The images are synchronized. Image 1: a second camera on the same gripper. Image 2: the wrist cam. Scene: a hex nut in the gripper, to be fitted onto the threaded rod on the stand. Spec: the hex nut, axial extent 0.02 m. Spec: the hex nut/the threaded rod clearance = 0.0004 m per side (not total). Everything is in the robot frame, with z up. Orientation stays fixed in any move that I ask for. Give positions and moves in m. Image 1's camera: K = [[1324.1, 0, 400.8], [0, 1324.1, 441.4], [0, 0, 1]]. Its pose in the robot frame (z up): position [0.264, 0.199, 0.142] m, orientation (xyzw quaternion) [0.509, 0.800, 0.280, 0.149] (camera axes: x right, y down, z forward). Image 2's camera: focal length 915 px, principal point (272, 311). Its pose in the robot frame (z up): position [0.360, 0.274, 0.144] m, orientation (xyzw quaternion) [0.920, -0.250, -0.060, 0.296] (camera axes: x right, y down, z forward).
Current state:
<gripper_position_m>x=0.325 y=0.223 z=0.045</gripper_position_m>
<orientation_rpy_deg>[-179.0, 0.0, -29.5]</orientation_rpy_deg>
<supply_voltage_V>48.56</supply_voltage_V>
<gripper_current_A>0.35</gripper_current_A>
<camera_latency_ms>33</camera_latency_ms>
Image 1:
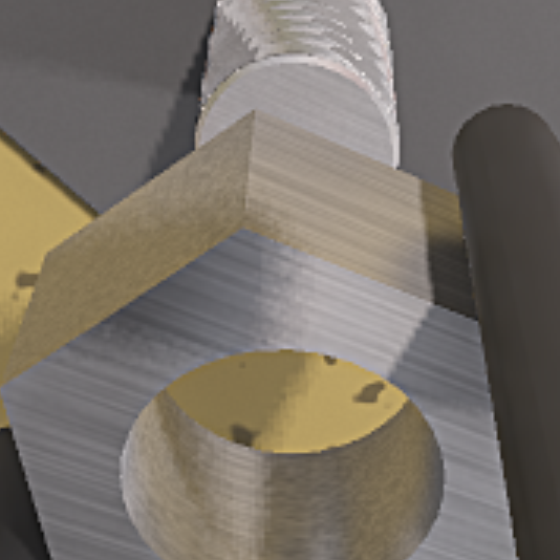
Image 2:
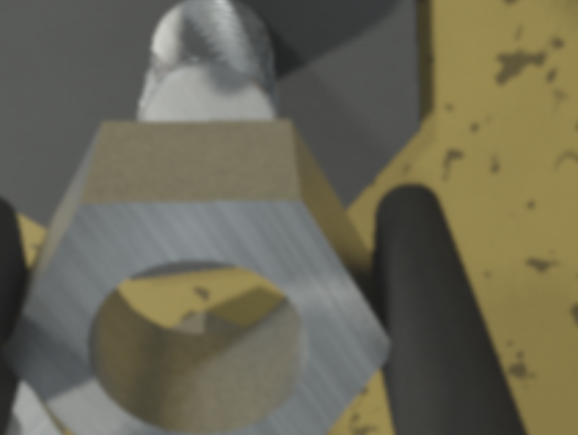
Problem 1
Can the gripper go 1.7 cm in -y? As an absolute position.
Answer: x=0.325 y=0.206 z=0.045
